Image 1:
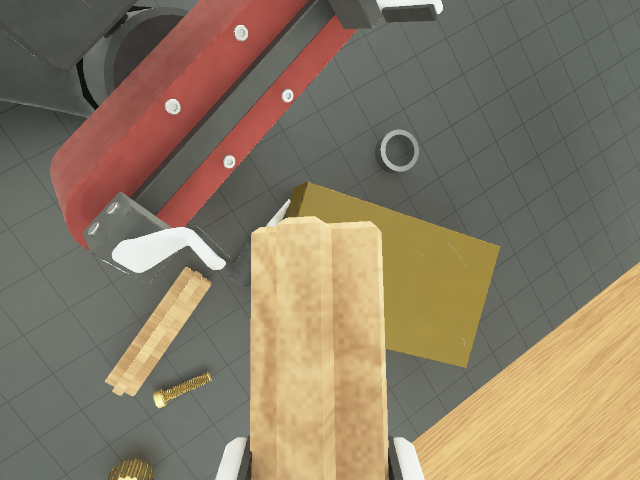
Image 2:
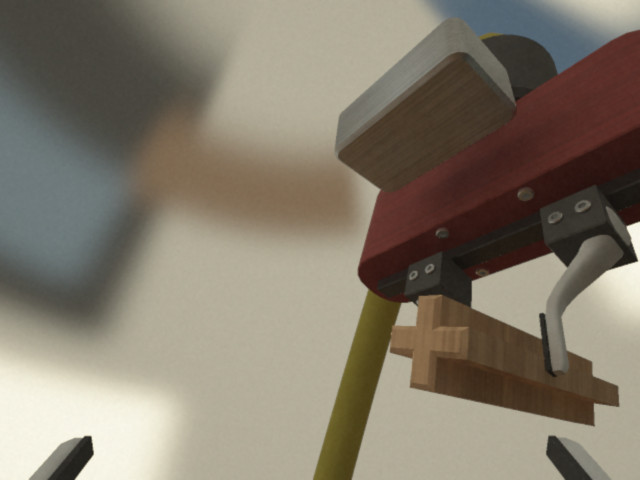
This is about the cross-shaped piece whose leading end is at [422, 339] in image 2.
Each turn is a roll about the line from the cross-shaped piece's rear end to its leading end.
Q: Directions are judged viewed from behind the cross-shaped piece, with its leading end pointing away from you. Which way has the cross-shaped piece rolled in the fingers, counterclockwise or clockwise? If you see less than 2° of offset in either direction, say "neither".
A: counterclockwise
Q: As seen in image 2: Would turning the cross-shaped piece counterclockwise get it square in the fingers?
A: yes
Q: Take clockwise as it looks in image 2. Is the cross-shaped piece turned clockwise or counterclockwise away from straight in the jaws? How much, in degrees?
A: clockwise, 15°
